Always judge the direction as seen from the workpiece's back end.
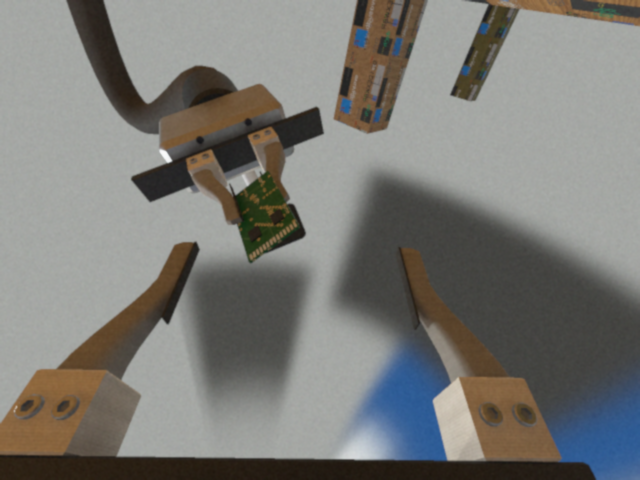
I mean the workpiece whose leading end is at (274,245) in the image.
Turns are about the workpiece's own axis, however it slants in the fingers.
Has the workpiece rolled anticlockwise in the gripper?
No

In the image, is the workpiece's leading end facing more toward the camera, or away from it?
Toward

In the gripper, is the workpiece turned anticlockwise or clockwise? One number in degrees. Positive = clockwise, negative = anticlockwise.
18
